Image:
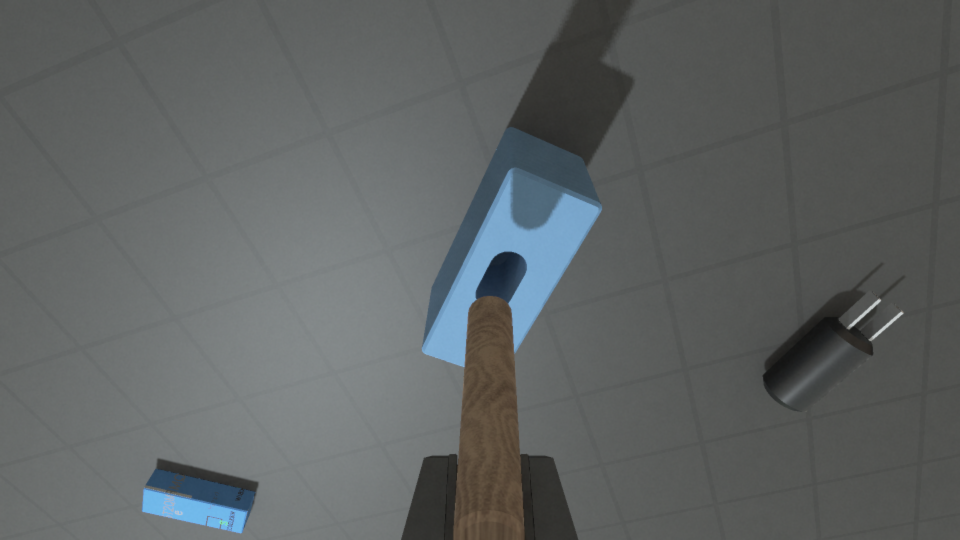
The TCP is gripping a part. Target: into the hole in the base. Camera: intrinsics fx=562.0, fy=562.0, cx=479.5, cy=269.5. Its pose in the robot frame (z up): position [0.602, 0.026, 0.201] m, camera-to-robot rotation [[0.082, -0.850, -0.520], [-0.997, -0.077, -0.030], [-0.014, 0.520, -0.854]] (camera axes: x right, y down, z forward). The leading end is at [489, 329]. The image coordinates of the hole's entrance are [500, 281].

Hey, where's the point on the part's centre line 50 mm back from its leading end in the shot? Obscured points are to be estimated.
[489, 472]
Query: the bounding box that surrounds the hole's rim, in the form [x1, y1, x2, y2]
[475, 251, 527, 309]
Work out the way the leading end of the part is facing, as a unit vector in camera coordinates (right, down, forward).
[0.02, -0.48, 0.88]
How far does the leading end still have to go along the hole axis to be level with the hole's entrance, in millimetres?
34 mm
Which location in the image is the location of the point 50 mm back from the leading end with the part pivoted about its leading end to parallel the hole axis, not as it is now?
[489, 479]
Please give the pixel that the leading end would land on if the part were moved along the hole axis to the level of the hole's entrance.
[489, 267]
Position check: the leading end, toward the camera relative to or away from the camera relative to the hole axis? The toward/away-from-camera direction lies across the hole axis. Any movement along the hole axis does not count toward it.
toward
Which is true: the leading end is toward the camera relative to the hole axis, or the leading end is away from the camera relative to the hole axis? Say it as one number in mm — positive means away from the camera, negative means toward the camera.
-6
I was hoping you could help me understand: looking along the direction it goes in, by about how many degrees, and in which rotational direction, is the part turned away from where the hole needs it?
23.5° counterclockwise
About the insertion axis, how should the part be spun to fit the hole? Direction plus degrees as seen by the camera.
CW 23.5°
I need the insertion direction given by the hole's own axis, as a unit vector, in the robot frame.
[0.00, 0.00, -1.00]
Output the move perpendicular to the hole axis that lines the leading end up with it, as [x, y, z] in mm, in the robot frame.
[-5.3, -4.2, 0.0]
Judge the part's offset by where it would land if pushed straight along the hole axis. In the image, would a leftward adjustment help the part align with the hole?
No
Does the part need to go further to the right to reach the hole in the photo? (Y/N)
Y
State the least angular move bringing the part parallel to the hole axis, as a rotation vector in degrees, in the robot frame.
[0, -2, 0]
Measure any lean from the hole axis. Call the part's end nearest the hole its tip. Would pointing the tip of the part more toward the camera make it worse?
No
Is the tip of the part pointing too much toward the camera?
No
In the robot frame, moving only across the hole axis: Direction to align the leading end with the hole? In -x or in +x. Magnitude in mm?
-x, 5 mm
